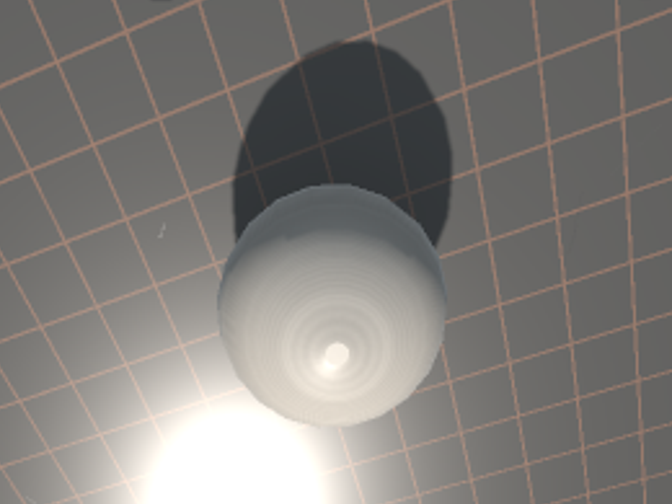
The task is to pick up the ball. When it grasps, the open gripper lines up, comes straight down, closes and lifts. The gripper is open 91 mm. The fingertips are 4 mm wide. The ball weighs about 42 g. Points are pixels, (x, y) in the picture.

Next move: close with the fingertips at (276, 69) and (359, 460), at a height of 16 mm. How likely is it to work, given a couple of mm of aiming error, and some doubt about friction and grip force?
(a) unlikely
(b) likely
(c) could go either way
b
